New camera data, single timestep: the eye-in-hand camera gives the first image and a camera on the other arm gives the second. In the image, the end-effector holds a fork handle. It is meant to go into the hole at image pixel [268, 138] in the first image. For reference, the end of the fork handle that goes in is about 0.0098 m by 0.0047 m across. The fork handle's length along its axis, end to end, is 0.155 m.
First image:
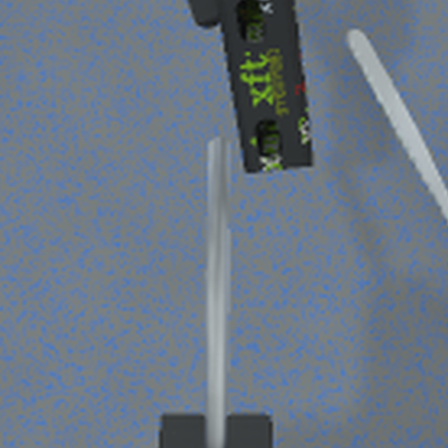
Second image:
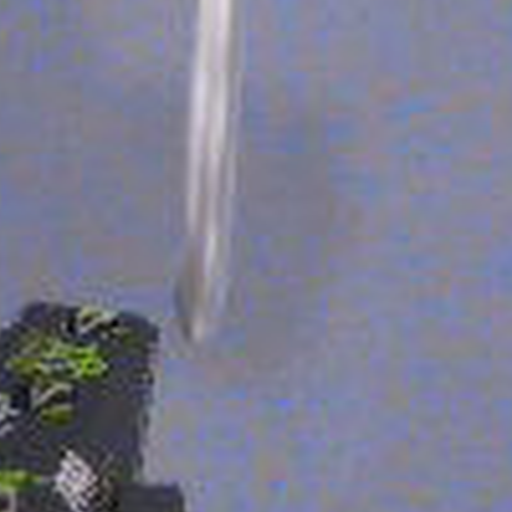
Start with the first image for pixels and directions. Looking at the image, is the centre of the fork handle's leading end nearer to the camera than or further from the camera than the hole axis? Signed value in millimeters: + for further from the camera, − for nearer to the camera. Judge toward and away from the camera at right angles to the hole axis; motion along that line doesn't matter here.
2.7
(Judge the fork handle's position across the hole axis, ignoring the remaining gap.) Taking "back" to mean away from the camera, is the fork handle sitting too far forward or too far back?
too far back
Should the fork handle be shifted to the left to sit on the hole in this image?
No
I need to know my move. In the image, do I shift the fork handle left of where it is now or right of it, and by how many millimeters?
Right of it, 11.9 mm
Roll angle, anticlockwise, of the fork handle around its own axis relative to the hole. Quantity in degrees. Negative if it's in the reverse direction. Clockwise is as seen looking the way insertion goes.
-9.5
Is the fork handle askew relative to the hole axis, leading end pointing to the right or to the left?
left
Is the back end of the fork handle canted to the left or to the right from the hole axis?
right
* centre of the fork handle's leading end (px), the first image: [219, 147]
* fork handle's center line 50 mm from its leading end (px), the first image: [217, 271]
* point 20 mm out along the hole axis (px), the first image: [269, 183]
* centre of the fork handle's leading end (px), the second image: [197, 334]
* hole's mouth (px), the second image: [89, 324]
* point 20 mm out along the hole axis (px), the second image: [108, 148]
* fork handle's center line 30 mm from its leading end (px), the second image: [216, 66]
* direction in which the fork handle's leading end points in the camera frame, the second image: [-0.05, 1.00, 0.06]
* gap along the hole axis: 0.2 mm
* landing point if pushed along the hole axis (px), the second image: [197, 336]
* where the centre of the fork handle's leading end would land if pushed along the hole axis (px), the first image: [219, 147]
